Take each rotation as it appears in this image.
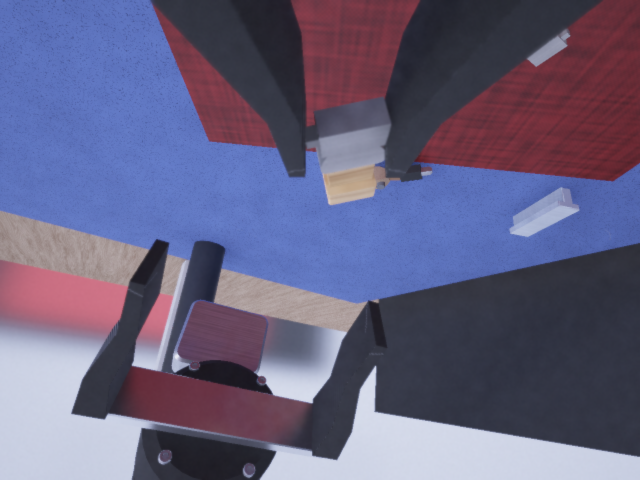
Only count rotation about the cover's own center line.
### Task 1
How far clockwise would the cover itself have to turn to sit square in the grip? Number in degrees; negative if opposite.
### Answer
11
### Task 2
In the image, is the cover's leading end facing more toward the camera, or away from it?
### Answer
away
